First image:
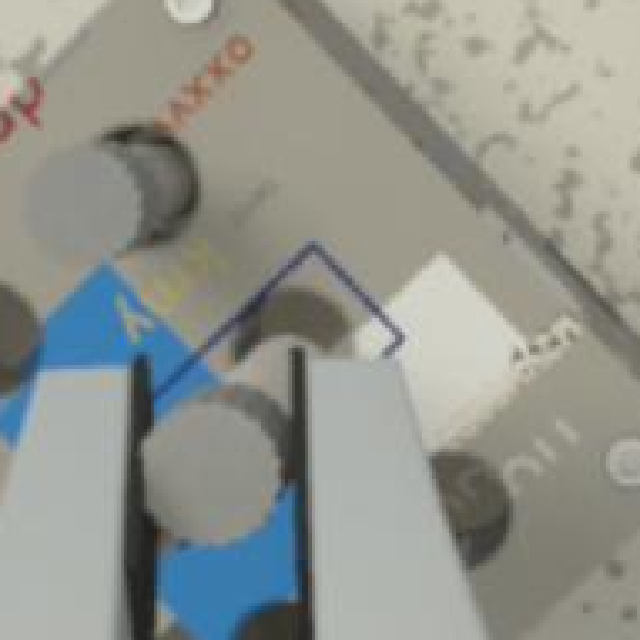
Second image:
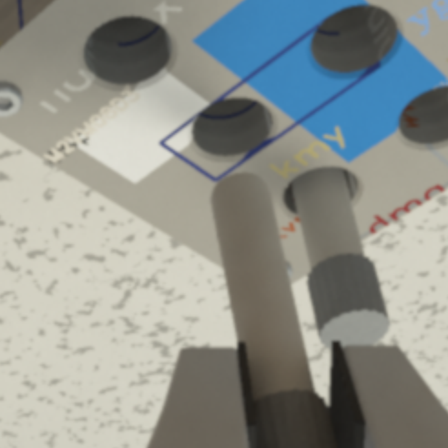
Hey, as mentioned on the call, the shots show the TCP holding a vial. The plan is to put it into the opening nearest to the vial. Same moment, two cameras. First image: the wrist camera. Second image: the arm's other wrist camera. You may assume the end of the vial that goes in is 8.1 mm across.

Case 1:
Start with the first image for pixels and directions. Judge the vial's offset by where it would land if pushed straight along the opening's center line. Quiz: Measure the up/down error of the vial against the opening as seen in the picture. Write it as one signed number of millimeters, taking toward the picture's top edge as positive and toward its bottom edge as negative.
-0.9 mm
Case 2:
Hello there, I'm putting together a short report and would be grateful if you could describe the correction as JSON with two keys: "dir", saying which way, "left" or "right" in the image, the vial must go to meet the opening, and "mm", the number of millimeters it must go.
{"dir": "left", "mm": 1.0}
